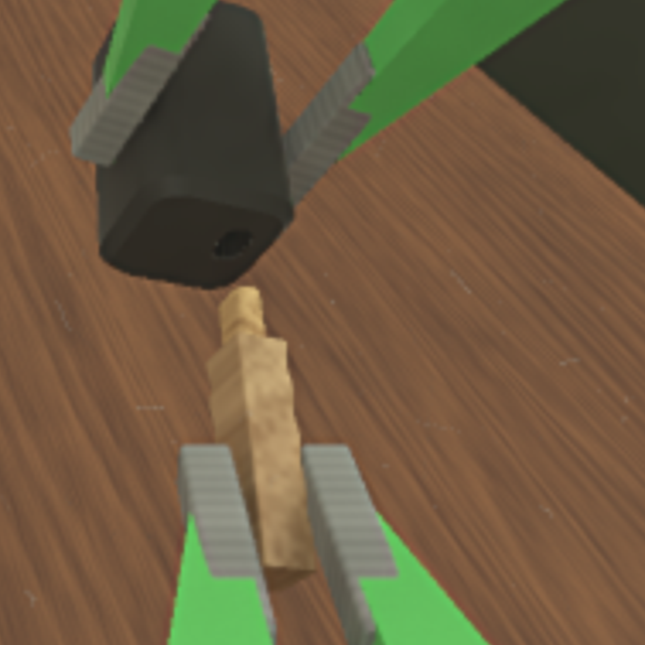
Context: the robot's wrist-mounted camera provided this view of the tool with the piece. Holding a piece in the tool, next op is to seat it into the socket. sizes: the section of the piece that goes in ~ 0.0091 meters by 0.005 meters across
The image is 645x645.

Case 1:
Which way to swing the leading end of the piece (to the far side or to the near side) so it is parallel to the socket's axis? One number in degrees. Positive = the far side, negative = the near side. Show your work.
If it were straight, the piece would be seen about 59° from end-on
It's seen about 60° from end-on
Its rear end leans 60 - 59 = 1° to the far side, so its leading end points to the near side
Answer: 1

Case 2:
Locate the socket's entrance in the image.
(232, 245)

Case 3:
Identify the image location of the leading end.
(238, 299)

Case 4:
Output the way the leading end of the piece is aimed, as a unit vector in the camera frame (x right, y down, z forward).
[-0.01, -0.80, 0.59]

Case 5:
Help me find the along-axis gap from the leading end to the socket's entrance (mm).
11.3
